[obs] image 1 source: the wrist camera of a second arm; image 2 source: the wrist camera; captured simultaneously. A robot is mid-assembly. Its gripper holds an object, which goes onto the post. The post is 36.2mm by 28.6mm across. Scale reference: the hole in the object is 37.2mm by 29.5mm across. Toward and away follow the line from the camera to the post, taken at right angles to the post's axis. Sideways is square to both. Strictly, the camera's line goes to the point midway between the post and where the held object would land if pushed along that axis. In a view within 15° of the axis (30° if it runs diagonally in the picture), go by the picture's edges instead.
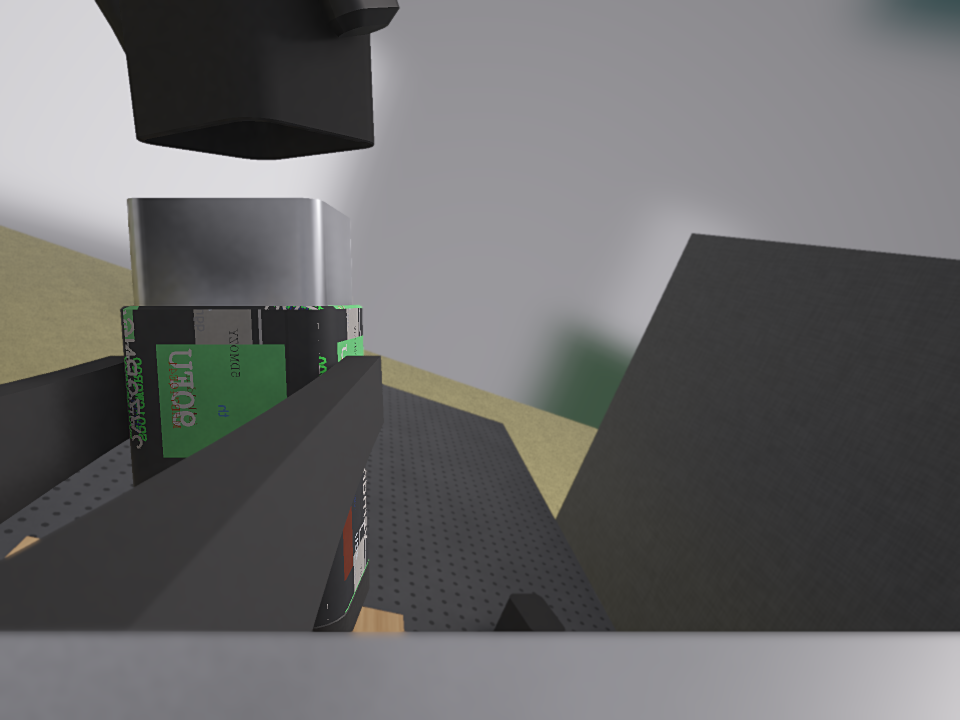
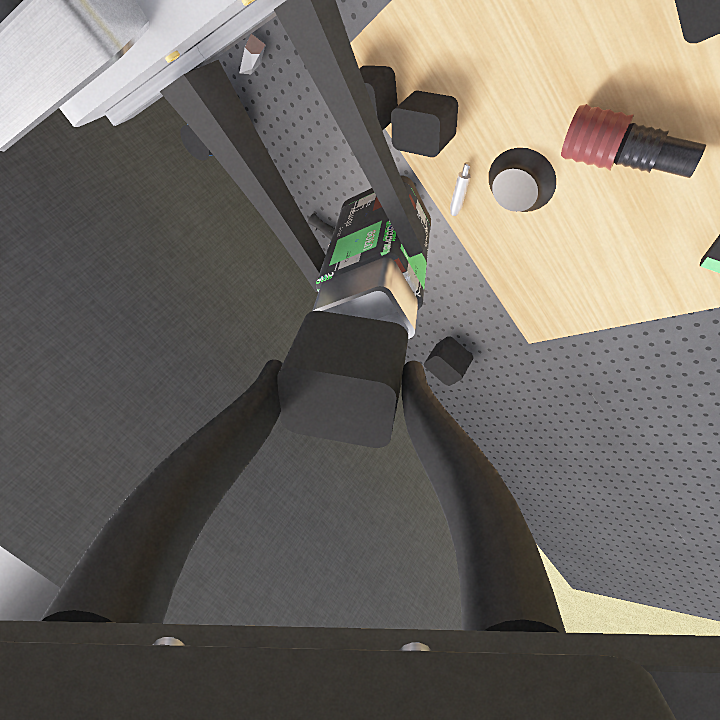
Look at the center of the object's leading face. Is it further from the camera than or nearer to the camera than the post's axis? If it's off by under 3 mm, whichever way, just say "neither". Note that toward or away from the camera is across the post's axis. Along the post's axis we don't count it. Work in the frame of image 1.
neither
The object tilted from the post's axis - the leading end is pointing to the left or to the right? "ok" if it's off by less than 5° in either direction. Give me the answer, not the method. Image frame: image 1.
ok
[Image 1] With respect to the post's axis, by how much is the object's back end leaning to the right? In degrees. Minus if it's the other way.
-2
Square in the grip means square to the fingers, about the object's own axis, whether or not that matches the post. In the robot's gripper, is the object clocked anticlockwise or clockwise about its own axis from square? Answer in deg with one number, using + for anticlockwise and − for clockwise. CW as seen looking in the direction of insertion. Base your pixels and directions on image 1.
-4
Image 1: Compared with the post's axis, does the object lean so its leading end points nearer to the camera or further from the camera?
further
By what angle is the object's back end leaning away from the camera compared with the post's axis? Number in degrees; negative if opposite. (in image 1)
-5
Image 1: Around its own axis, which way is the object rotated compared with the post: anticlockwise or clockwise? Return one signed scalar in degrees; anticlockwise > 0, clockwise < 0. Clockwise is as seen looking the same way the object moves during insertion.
-32
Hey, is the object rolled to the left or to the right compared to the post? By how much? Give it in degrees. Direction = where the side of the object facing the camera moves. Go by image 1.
left, 32°
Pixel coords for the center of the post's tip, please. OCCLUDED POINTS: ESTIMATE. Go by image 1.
(249, 210)
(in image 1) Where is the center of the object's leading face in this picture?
(258, 143)
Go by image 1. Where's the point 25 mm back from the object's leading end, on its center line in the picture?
(247, 7)
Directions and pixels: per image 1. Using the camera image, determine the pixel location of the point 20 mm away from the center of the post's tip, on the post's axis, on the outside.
(245, 108)
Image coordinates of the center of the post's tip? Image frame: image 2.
(362, 324)
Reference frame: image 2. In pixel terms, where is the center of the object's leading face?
(354, 349)
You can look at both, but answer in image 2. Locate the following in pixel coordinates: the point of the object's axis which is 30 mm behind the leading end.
(337, 403)
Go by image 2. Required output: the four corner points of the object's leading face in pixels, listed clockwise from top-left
(303, 307), (410, 324), (401, 388), (305, 372)
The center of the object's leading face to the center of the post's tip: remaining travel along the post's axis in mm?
13.4 mm
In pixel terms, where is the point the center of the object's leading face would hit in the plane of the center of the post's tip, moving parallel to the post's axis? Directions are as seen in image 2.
(359, 327)
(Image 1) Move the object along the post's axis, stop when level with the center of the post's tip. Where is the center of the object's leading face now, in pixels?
(261, 211)
